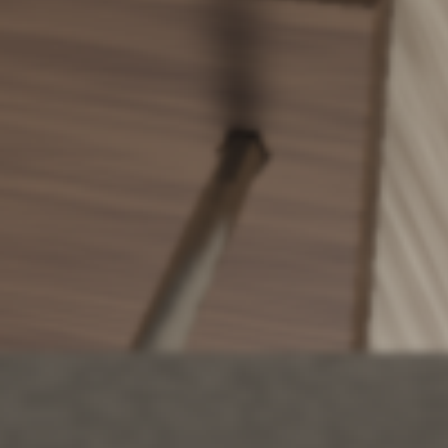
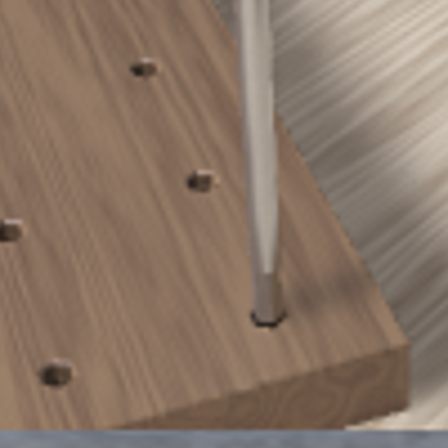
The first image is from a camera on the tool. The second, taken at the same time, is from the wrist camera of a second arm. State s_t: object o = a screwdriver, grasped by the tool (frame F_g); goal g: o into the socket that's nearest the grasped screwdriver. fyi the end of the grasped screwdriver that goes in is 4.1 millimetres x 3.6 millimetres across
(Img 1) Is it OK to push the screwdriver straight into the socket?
Yes. It's lined up and straight, so guide it straight in.

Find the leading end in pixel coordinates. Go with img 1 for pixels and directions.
(242, 152)

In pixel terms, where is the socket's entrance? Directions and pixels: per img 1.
(243, 152)

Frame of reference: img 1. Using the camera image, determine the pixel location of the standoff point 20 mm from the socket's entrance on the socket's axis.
(199, 251)

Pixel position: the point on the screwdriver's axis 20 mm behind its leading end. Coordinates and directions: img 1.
(199, 251)

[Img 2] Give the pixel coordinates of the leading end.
(268, 314)

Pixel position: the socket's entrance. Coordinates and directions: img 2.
(268, 315)

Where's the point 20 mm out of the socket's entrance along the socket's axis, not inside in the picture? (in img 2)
(262, 209)

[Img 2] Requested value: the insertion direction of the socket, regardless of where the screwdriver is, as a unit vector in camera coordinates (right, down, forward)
[0.06, 0.72, 0.69]

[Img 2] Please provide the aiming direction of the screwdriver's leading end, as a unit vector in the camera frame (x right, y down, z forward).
[0.06, 0.72, 0.69]

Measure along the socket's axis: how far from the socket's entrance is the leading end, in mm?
0.1 mm

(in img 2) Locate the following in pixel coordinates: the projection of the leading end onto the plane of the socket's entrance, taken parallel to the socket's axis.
(268, 315)

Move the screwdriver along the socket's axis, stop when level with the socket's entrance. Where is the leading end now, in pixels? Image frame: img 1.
(243, 152)
